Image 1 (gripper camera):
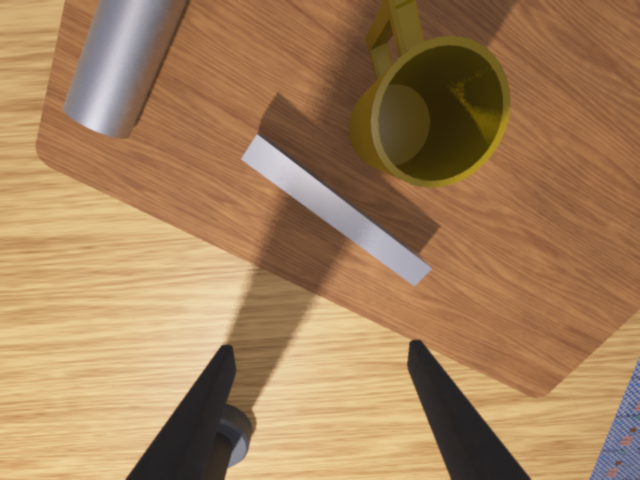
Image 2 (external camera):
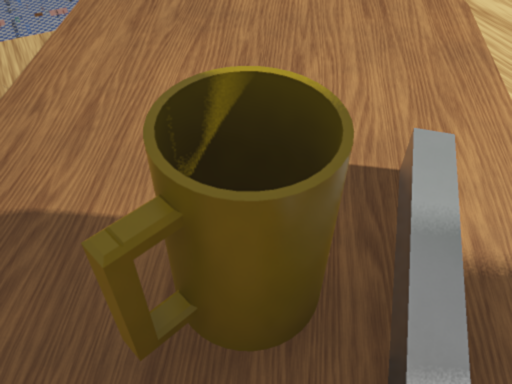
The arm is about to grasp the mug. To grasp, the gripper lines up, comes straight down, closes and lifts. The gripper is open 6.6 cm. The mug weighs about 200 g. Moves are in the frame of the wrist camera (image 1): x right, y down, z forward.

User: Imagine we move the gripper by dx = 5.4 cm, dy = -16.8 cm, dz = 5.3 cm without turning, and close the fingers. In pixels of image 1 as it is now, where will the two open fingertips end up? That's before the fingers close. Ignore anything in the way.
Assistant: (357, 25) and (472, 22)

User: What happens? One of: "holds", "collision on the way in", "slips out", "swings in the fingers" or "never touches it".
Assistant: holds
